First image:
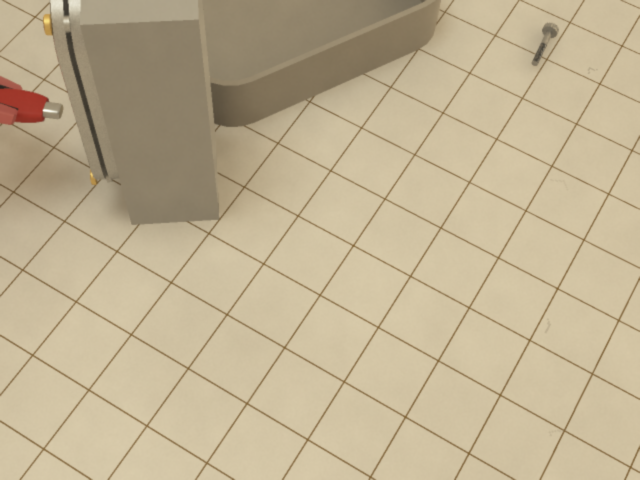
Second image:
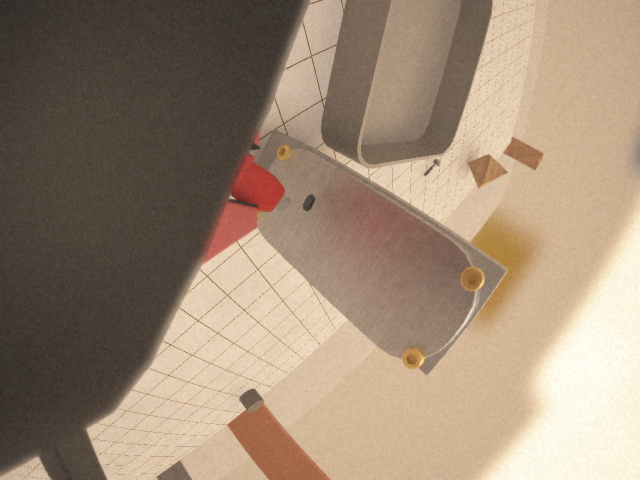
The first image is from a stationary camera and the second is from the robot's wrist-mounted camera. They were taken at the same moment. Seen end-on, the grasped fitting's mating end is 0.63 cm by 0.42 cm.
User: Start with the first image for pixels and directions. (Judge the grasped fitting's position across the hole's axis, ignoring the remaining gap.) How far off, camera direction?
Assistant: 1 mm too close to the camera.
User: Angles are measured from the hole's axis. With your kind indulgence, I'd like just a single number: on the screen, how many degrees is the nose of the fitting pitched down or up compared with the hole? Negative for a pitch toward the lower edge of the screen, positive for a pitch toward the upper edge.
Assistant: -10°
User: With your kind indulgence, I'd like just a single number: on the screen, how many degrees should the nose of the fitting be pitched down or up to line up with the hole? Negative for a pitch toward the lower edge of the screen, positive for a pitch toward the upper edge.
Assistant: +10°
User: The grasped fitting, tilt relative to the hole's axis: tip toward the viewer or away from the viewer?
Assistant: Toward
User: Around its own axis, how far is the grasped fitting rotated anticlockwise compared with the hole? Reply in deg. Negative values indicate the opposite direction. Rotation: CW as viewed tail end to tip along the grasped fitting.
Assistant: 0
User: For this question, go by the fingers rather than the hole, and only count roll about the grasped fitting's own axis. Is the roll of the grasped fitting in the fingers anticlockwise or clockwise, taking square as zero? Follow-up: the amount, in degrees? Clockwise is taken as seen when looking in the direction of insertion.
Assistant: 33 degrees clockwise
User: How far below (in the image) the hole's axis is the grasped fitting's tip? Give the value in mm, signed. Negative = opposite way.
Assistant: 3
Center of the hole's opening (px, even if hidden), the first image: x=86, y=101
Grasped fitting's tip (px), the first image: x=61, y=111
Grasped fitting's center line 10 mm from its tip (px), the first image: x=34, y=108
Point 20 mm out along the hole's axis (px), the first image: x=31, y=104
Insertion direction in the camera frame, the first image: [1.00, -0.06, 0.08]
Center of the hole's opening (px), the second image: x=308, y=202
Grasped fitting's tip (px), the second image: x=284, y=204
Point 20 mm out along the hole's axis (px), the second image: x=268, y=191
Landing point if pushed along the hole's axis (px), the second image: x=302, y=209
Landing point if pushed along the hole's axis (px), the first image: x=87, y=110
